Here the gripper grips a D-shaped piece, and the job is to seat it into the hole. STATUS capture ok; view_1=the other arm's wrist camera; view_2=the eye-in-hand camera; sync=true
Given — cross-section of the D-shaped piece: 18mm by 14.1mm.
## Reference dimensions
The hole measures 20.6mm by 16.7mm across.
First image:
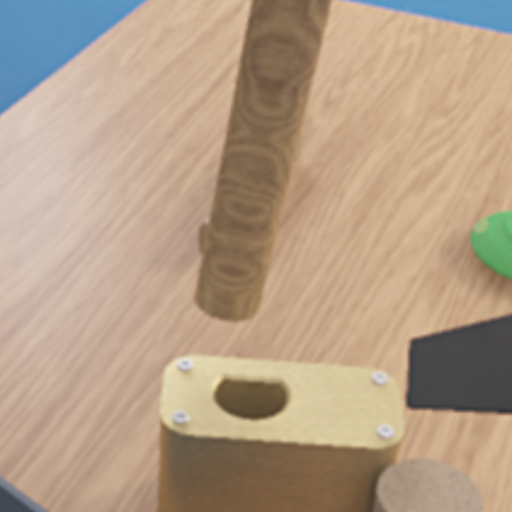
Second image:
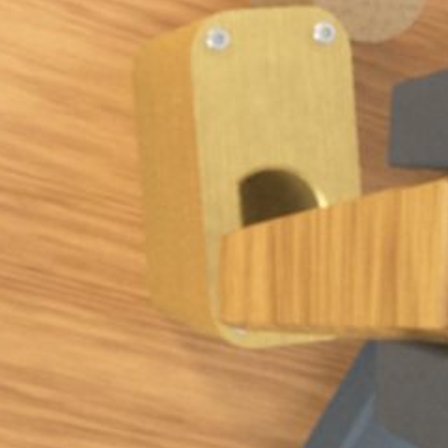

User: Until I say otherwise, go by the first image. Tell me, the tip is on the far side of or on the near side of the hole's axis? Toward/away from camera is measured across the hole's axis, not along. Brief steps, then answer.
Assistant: The first image: tip at x=226, y=305, hole at x=251, y=392
The second image: tip at x=245, y=279, hole at x=275, y=221
Let g be the gap along the axis, d the offset away from the first image's camera, and s the offset to the right in the first image
s ≈ -9.0 mm
In the first image it looks 23.1 mm out along the axis: 0.76 g + 0.65 d + 0.01 s = 23.1
In the second image it looks -4.2 mm out along the axis: 0.35 g - 0.92 d - 0.14 s = -4.2
Solving: g = 19.2 mm, d = 13.2 mm
Answer: far side
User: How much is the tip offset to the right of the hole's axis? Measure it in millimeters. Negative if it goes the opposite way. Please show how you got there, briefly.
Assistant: Tip at x=226, y=305, hole at x=251, y=392
Gap along the axis ≈ 19.2 mm
Pushed straight in, it lands at x=221, y=359
Its miss has a component of 32.3 px left
Scale that way ≈ 3.57 px/mm
Offset = 32.3 / 3.57 = 9.0 mm
Answer: -9.0
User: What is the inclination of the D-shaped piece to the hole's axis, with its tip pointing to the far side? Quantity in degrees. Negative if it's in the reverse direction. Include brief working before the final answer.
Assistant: Tip at x=226, y=305
50 mm back along its center line: x=263, y=132
If it were straight, that would be at x=239, y=137
The difference has a component of 8.6 px to the far side
At about 1.97 px/mm, that's 8.6 / 1.97 = 4.4 mm
Its rear end leans asin(4.4 / 50) = 5° that way, so its tip points to the near side
Answer: -5
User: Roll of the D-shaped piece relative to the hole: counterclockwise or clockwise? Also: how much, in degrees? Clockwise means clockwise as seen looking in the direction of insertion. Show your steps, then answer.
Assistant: Across its tip, its midline runs from x=196, y=298 to x=255, y=312
Matched to the hole, that would run from x=196, y=300 to x=255, y=310
So it's rolled about 8° clockwise
Answer: clockwise, 8°
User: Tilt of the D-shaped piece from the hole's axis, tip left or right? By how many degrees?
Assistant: left, 6°
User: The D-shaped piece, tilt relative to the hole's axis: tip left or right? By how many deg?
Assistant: left, 6°
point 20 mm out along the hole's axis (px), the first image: x=257, y=335
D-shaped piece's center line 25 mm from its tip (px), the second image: x=283, y=276
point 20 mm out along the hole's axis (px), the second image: x=314, y=225
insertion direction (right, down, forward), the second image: [-0.24, -0.02, 0.97]
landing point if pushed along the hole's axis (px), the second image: x=212, y=271
